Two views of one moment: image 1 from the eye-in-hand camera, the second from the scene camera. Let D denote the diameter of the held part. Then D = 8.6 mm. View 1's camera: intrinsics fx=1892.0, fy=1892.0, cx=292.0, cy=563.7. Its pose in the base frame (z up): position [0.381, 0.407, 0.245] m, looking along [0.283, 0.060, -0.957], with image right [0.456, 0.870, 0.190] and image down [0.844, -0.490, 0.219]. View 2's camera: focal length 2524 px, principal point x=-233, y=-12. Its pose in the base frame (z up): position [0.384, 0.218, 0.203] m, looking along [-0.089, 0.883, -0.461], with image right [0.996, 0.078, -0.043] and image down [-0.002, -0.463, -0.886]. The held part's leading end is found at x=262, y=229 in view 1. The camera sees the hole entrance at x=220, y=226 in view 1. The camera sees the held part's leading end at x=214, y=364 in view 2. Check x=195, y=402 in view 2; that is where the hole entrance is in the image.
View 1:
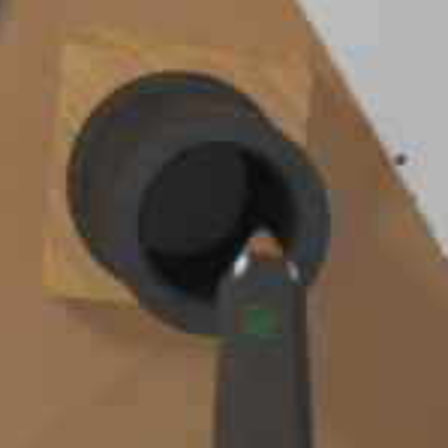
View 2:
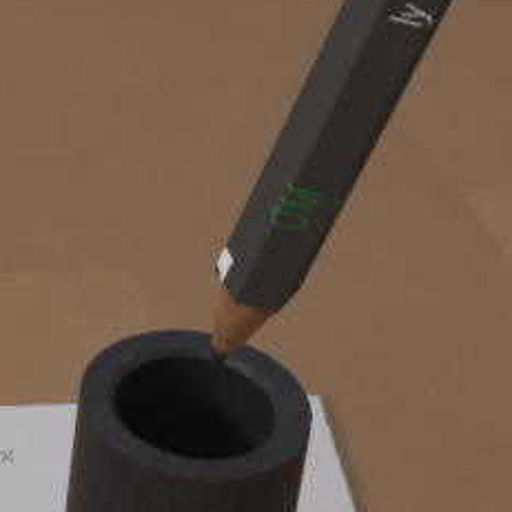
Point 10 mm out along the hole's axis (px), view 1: x=234, y=240
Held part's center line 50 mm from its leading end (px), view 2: x=376, y=42
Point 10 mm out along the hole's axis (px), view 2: x=206, y=324
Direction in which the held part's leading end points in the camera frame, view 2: [-0.16, 0.68, 0.71]
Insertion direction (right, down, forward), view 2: [-0.03, 0.86, 0.51]
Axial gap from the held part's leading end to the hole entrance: 2.2 mm
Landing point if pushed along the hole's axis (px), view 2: x=211, y=380
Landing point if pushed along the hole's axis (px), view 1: x=258, y=226
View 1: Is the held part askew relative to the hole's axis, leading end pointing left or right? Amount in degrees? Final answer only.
Right, 9 deg
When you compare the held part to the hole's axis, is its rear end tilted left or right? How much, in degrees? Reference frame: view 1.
Left, 9 deg
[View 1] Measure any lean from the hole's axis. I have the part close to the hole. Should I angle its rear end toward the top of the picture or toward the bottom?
Top
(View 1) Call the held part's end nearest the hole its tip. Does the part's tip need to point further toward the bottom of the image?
Yes
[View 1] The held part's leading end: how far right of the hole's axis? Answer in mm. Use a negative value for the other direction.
4.1
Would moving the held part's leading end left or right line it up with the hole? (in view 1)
Left
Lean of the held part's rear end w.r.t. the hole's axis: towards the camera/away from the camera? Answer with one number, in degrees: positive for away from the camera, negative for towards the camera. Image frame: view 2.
-13
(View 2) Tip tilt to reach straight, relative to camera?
13° toward the camera.
